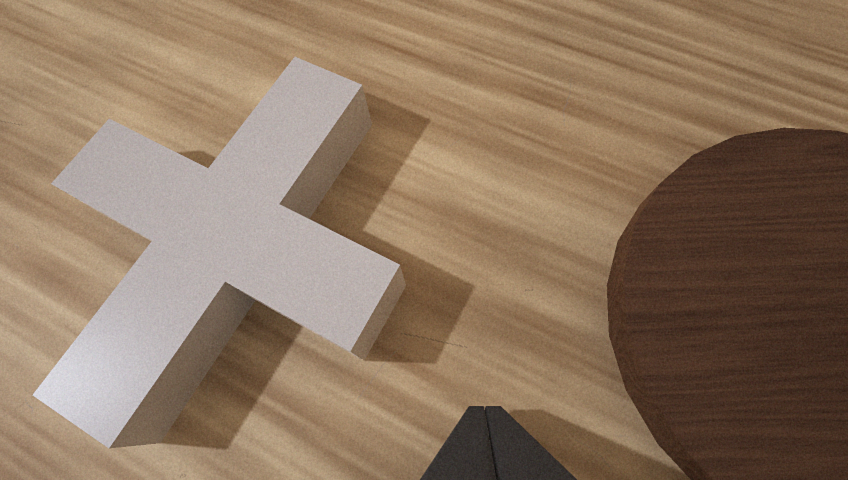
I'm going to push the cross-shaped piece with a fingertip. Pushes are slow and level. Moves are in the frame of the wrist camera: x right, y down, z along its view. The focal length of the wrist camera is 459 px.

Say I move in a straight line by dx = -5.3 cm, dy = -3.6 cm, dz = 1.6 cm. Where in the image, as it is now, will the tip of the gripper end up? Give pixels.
(295, 284)

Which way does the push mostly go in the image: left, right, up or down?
left

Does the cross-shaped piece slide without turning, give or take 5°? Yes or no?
Yes
